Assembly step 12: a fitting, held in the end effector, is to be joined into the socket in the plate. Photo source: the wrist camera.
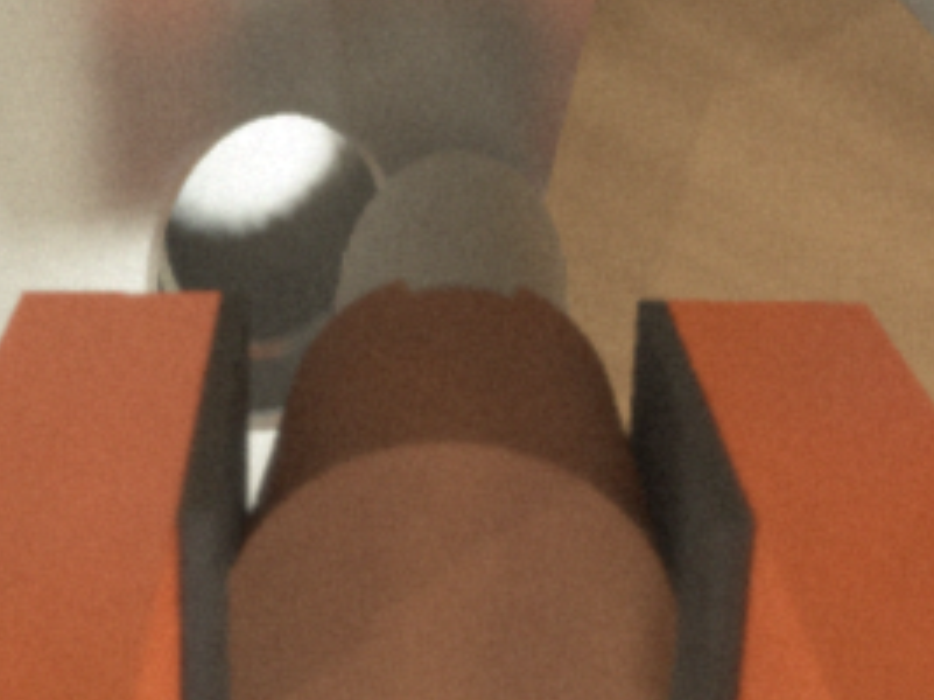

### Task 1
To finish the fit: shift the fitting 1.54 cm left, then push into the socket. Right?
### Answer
No. Swing the fitting's rear end 6 degrees right, pivoting on its tip. Turn it 8 degrees clockwise, as seen from its rear end. Then make that move, and push it straight in.
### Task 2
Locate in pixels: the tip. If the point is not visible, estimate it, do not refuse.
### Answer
(452, 275)
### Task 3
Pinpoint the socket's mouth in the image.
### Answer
(272, 278)
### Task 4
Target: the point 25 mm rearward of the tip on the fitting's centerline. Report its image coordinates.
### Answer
(449, 431)
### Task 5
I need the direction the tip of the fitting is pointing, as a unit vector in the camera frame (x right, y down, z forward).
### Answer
[0.06, -0.48, 0.88]
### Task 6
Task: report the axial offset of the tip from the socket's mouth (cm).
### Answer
0.34
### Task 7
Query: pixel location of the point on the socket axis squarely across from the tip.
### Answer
(273, 295)
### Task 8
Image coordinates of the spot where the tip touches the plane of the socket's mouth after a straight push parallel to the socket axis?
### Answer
(448, 257)
